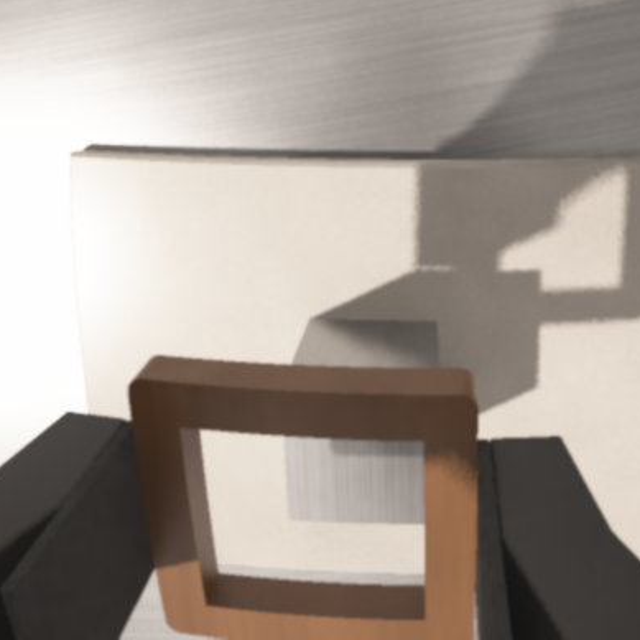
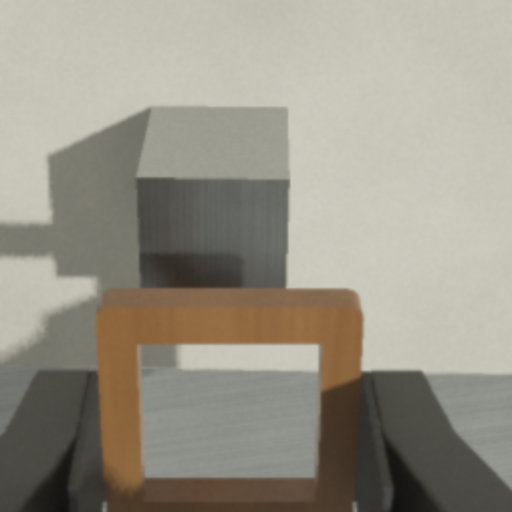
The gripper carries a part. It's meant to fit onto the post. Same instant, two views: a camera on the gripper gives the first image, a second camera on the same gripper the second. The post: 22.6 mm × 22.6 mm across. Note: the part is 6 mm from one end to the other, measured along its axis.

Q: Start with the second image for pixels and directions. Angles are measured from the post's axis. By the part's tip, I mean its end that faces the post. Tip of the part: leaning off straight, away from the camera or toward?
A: Away

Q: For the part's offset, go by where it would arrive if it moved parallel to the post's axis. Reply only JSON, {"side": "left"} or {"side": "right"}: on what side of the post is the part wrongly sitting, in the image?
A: {"side": "right"}

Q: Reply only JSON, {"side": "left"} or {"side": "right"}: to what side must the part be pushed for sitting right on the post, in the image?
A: {"side": "left"}

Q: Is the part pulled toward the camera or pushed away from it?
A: pushed

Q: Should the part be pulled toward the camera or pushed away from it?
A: pulled
